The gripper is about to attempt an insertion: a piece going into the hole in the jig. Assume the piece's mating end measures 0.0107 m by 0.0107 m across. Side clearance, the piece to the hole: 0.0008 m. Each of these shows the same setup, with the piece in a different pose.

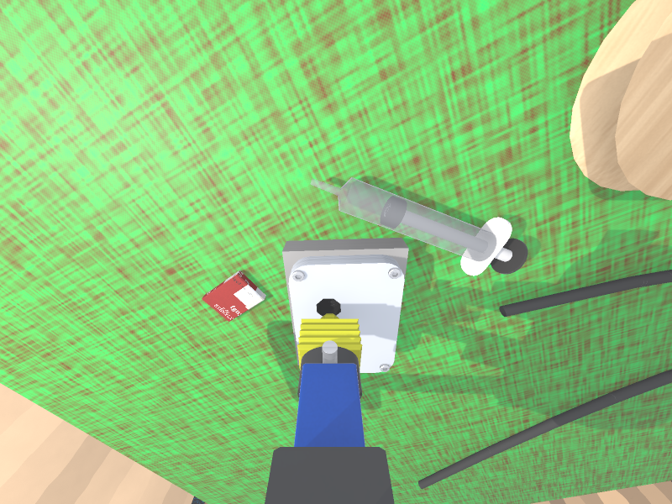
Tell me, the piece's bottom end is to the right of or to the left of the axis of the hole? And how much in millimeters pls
0.6 mm right
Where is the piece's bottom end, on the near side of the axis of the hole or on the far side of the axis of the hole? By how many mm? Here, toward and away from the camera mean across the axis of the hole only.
1.8 mm to the far side
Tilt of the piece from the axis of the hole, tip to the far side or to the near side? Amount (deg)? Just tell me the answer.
3 degrees to the near side

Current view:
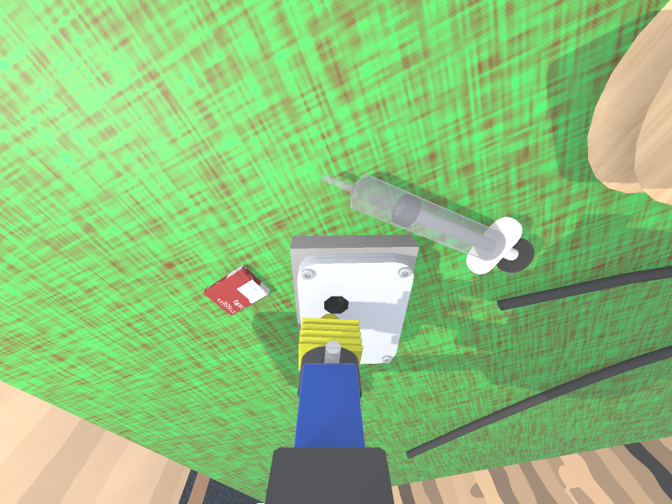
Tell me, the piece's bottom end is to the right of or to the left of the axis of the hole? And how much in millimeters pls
3.8 mm left
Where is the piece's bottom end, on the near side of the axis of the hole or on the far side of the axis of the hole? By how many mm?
2.7 mm to the far side
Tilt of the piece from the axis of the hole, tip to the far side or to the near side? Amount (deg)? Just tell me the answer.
2 degrees to the far side

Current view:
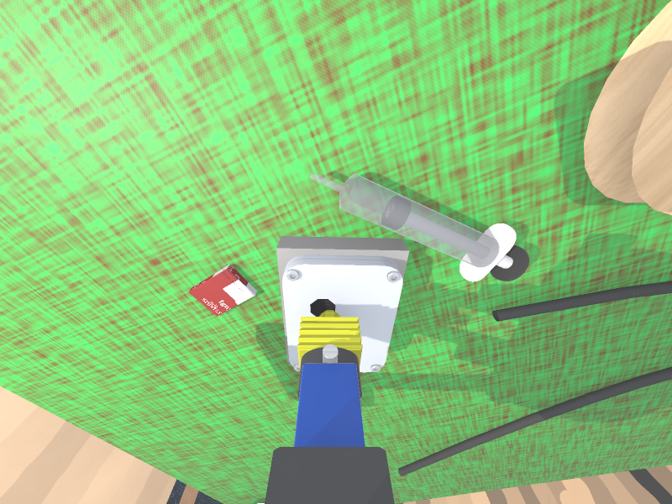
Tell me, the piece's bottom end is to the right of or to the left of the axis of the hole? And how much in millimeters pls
3.5 mm right
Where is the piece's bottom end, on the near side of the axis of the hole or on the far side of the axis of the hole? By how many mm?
1.7 mm to the far side
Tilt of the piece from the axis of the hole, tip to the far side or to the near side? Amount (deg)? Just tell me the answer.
5 degrees to the near side

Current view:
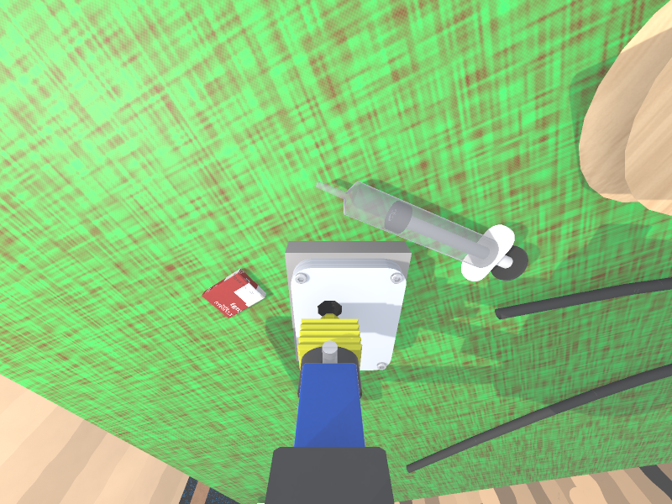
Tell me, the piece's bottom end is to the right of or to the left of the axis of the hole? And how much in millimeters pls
0.0 mm
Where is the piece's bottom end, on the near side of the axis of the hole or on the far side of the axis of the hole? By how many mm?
0.0 mm
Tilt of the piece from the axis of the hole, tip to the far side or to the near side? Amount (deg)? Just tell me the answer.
0 degrees

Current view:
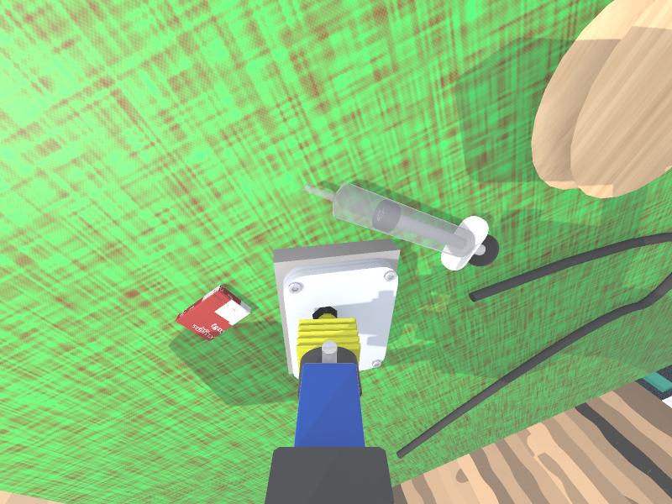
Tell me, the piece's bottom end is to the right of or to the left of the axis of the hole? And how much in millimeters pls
0.6 mm right
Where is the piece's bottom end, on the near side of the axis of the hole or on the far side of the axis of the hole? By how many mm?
0.2 mm to the far side

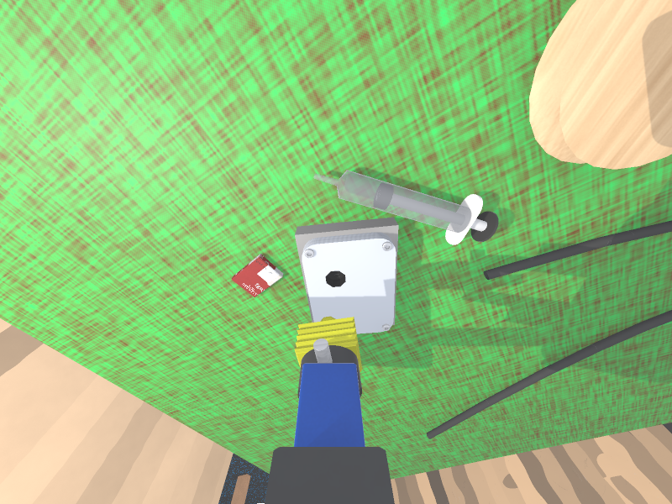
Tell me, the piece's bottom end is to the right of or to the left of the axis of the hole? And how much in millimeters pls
4.2 mm left
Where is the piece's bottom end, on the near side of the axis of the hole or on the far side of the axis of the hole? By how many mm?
0.4 mm to the far side
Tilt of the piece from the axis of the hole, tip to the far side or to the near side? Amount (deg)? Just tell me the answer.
4 degrees to the far side

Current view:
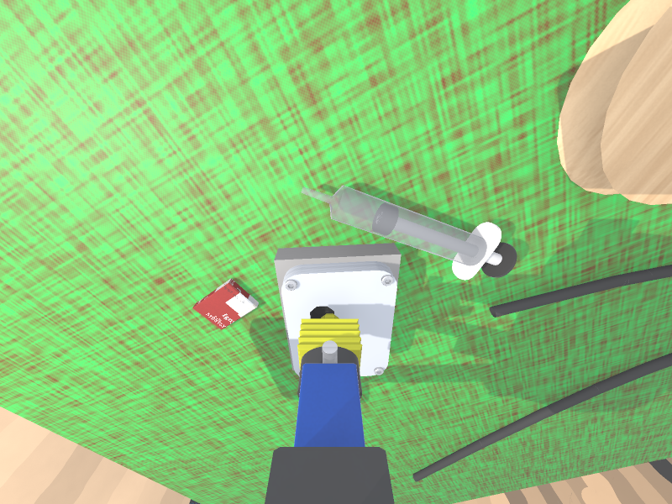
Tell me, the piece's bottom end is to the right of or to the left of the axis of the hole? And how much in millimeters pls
3.8 mm right
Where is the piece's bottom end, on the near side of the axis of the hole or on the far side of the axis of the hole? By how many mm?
1.5 mm to the near side
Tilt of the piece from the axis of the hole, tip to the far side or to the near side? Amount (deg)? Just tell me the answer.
2 degrees to the near side

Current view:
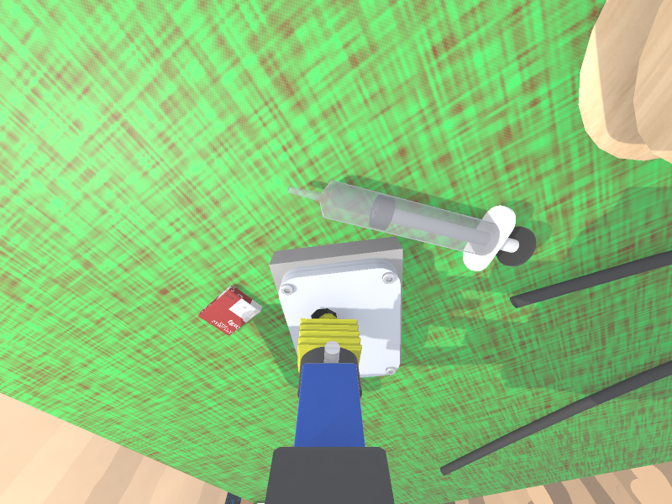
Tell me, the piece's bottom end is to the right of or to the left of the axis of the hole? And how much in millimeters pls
1.9 mm right
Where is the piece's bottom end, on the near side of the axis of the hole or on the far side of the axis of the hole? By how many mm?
0.9 mm to the far side
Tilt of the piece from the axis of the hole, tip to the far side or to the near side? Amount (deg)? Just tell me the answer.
0 degrees
